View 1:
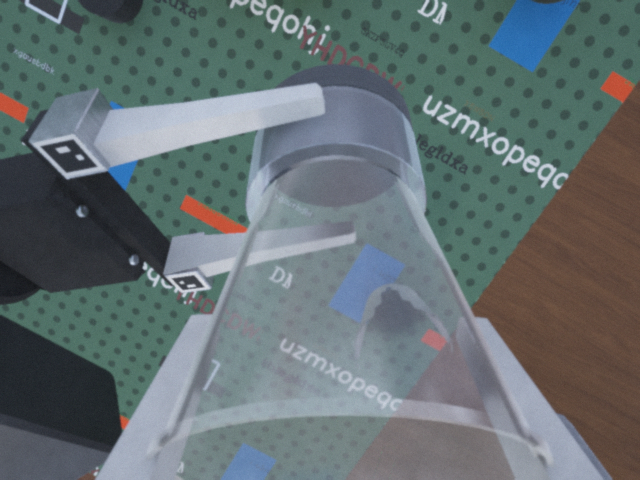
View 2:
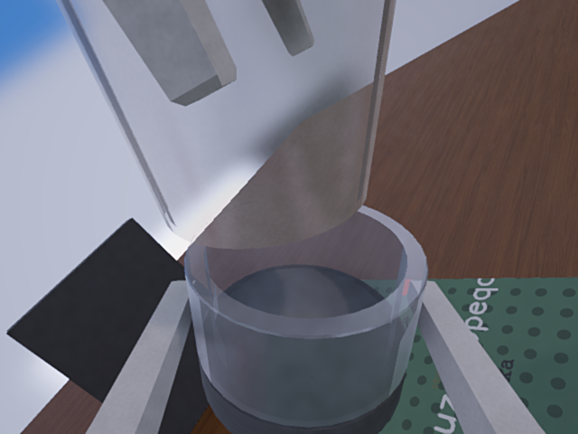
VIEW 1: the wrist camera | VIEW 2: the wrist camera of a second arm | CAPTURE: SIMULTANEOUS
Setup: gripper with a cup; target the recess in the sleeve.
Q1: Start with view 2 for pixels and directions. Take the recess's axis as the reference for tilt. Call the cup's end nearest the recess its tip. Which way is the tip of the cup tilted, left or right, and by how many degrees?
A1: Right, 7 degrees
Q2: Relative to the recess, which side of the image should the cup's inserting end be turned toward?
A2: Left
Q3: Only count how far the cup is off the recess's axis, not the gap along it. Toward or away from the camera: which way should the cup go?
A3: Toward the camera
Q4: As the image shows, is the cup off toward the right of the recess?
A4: No
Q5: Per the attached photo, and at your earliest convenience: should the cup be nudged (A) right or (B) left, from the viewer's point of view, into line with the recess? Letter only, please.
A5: A
